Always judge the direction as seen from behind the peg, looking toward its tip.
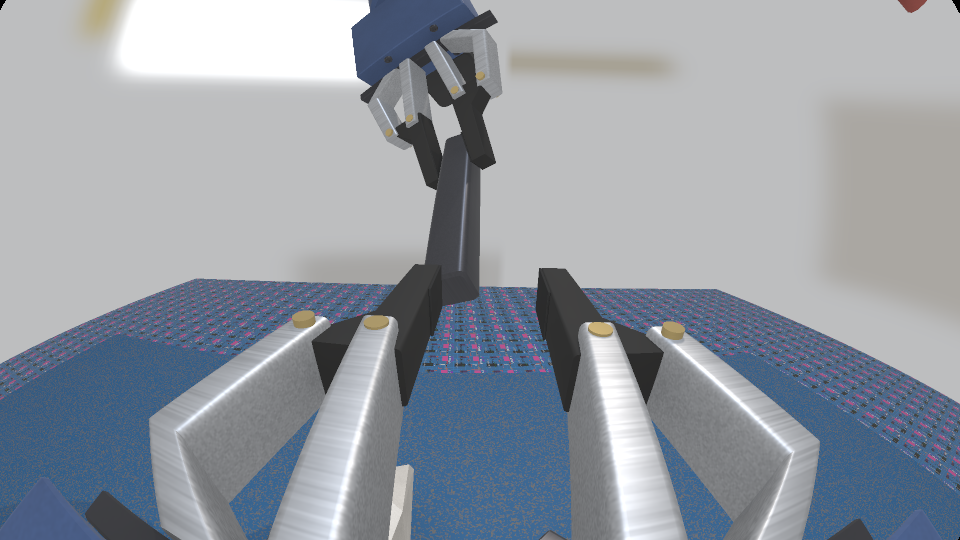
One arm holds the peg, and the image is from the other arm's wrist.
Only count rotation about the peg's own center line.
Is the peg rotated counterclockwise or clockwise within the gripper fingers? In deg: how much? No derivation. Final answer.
12° counterclockwise

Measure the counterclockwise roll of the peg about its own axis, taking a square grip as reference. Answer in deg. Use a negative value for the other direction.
12
